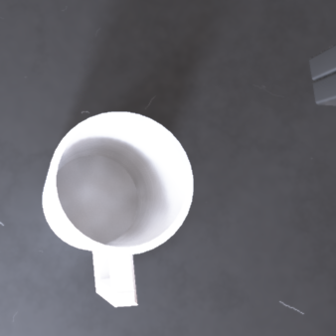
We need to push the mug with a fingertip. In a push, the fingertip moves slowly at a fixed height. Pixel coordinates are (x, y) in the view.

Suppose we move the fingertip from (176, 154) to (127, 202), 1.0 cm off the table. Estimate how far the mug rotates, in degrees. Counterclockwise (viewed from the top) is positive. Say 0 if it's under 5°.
-15
